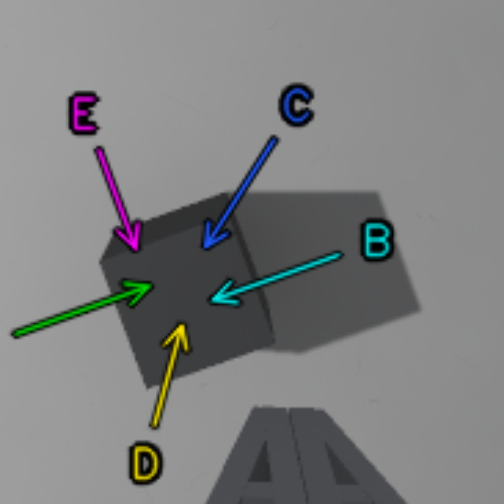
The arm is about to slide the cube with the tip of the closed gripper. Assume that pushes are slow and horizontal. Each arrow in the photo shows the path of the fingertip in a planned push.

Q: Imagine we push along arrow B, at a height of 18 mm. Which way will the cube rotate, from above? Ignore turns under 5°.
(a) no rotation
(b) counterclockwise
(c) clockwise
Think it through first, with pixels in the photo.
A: The push goes from (339, 254) to (213, 299).
In the photo, it goes mostly left.
The center of mass is at (189, 283).
The push's line passes below the center of mass.
Pushing left, below the center of mass, turns it clockwise.
Answer: c
